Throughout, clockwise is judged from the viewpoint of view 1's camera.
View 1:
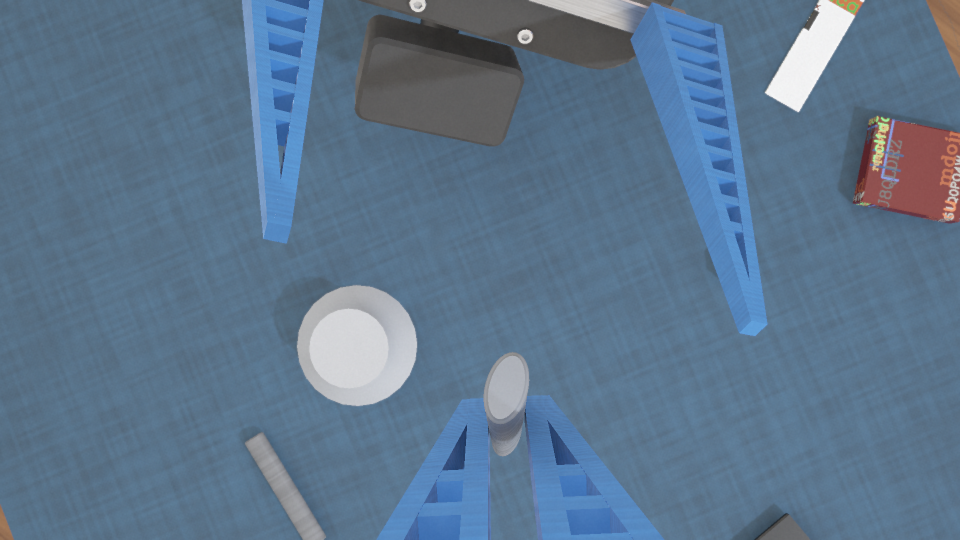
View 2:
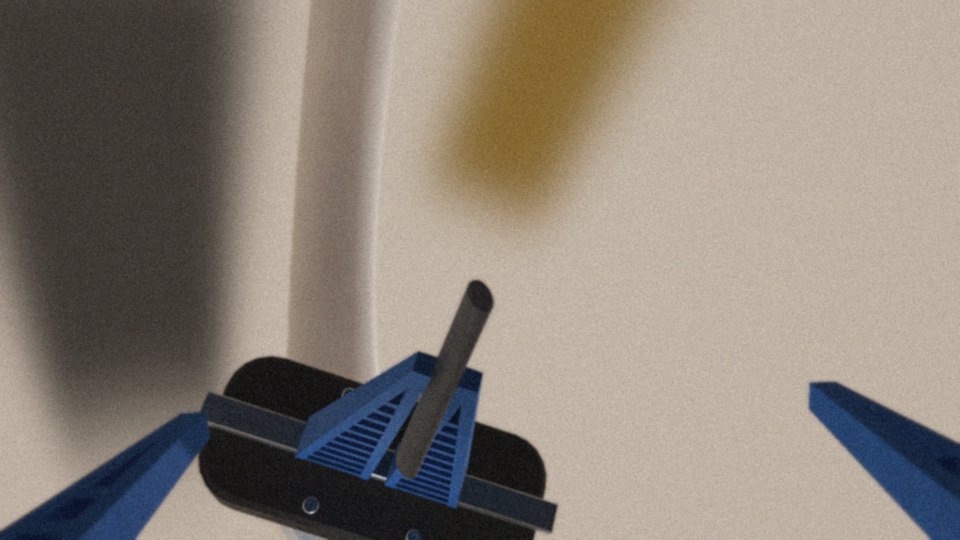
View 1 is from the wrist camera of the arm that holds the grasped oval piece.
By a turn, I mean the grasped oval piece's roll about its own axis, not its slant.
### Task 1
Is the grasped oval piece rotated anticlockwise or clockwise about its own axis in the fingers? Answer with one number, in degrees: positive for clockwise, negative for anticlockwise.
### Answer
18.3
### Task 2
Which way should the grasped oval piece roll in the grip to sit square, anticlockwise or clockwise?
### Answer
anticlockwise
